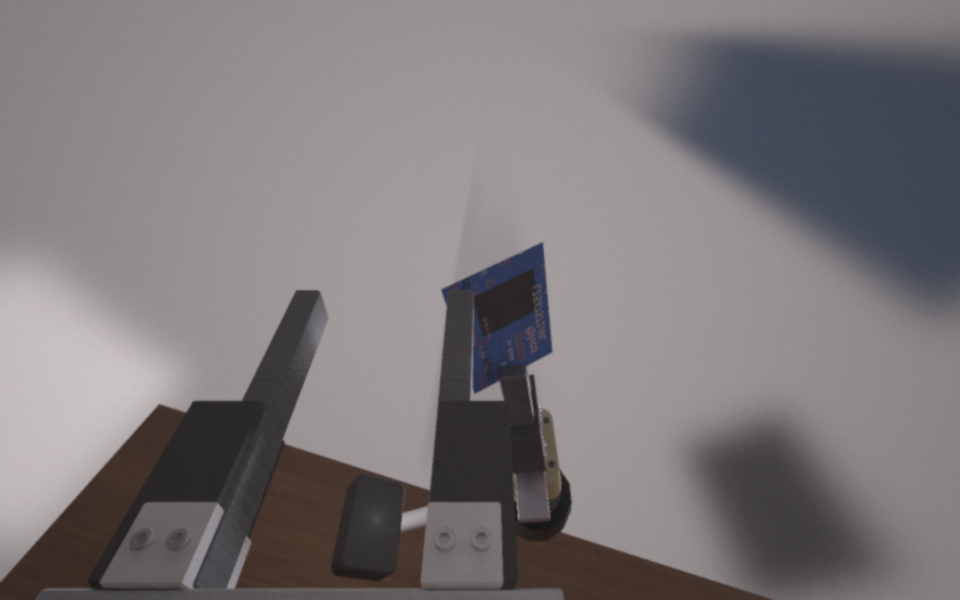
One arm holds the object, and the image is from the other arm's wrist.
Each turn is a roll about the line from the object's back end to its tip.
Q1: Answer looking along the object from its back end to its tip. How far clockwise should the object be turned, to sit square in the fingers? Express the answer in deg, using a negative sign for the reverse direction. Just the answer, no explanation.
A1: -26
